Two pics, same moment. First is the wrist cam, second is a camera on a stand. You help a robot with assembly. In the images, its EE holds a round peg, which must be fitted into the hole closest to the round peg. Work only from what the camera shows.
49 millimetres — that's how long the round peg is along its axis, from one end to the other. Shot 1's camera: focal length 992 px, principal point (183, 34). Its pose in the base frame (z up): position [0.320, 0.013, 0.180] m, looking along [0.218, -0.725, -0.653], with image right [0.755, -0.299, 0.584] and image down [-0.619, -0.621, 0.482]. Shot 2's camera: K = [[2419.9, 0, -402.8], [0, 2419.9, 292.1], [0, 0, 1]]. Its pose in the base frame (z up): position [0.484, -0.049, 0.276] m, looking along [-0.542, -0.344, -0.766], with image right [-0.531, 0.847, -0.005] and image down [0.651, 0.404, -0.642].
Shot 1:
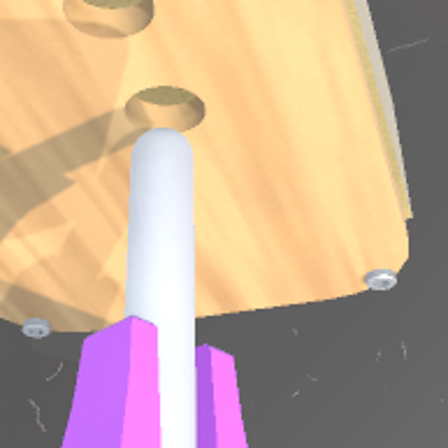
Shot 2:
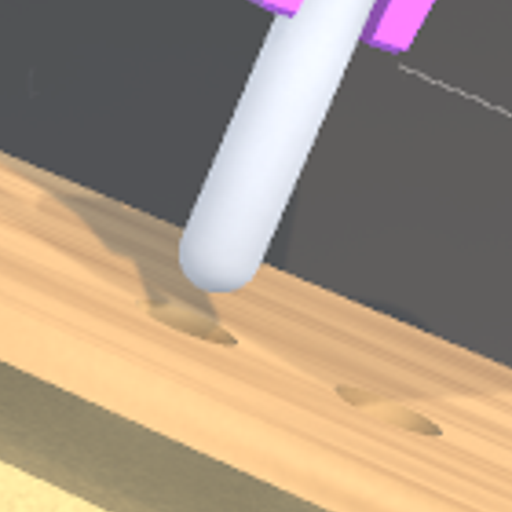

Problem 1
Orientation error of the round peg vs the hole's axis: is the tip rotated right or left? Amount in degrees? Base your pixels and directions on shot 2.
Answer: 0°
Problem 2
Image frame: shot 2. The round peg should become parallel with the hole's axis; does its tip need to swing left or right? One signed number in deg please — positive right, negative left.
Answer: 0
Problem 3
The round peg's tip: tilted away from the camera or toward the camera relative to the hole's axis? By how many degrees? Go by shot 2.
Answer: 0°
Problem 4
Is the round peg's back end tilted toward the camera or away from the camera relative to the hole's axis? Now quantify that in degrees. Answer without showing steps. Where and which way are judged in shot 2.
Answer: 0°
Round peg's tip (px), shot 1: (162, 133)
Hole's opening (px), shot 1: (165, 110)
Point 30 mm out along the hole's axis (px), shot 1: (162, 353)
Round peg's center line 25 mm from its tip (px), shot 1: (159, 337)
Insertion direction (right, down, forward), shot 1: [0.00, -0.76, 0.65]
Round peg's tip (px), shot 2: (204, 288)
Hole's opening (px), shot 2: (186, 322)
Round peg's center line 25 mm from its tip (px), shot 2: (315, 29)
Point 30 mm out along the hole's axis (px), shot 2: (319, 11)
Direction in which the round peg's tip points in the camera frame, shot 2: [-0.32, 0.91, 0.27]
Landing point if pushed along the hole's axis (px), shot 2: (189, 323)
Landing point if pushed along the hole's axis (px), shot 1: (163, 109)
